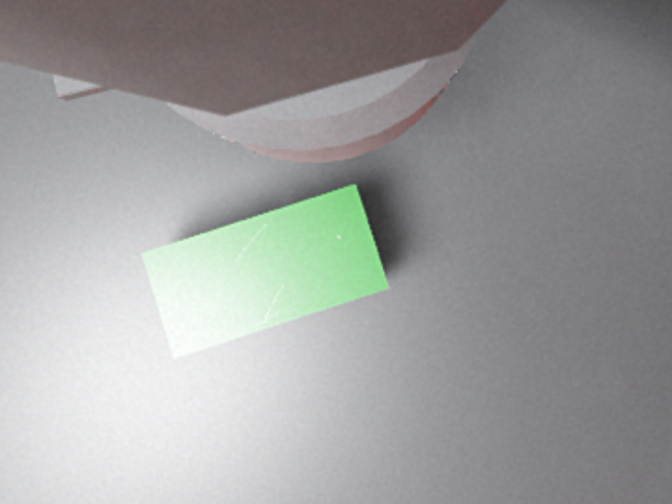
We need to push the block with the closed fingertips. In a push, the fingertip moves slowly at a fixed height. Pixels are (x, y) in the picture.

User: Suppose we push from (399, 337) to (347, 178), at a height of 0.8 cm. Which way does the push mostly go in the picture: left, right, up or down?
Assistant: up

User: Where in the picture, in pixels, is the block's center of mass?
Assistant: (271, 266)

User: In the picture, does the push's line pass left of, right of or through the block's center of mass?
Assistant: Right of it

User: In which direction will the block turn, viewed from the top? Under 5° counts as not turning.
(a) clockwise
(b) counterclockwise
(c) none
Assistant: b
